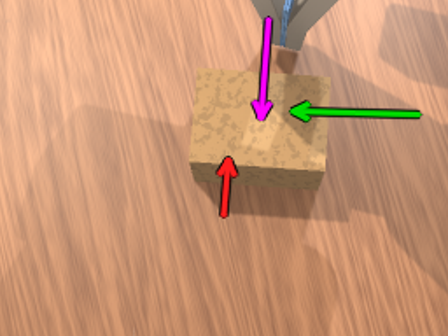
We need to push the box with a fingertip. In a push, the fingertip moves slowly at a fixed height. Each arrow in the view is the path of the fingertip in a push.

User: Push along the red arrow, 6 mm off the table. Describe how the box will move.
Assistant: It slides, and turns clockwise by about 15° (seen from above).
